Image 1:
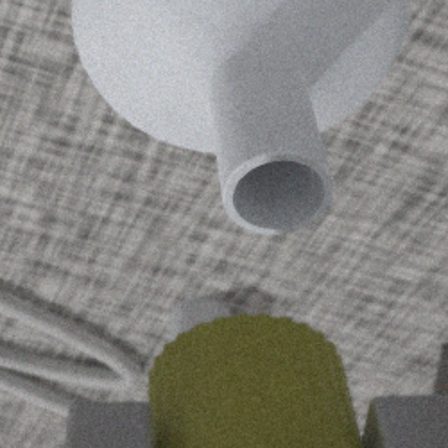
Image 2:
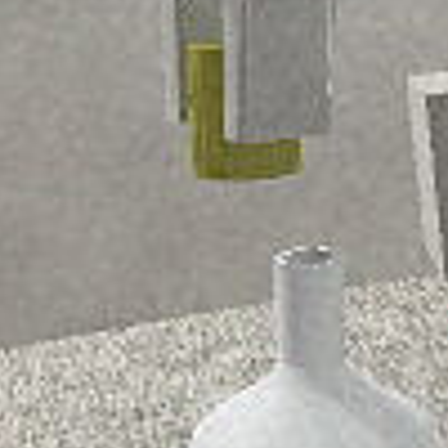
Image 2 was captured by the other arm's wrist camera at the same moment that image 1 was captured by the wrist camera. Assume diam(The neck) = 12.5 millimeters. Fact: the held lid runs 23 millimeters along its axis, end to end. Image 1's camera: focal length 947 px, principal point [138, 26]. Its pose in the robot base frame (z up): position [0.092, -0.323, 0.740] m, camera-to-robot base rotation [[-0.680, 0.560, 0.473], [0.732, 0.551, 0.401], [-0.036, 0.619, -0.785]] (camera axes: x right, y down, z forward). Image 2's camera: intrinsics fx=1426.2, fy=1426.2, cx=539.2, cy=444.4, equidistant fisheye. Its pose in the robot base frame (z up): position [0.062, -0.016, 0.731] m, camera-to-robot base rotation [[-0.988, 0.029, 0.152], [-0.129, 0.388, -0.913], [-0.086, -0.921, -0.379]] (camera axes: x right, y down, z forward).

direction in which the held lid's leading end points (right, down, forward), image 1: [-0.02, -0.55, 0.84]

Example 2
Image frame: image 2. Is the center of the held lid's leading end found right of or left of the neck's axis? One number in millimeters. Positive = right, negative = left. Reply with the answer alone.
-11
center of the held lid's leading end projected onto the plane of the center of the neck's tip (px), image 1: [229, 258]
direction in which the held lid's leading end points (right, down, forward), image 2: [-0.02, 0.93, 0.37]
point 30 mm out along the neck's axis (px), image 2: [306, 94]
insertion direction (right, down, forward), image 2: [-0.03, 0.93, 0.37]
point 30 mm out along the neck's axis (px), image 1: [330, 442]
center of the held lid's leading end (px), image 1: [245, 378]

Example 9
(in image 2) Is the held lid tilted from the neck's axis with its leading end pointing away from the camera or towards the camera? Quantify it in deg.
0°
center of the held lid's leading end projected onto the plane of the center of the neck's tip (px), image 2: [249, 257]
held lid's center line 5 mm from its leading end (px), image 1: [251, 422]
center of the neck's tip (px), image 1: [278, 195]
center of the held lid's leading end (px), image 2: [247, 170]
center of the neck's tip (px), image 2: [308, 256]

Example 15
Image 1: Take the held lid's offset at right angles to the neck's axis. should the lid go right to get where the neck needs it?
yes

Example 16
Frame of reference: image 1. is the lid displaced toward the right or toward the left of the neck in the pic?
toward the left
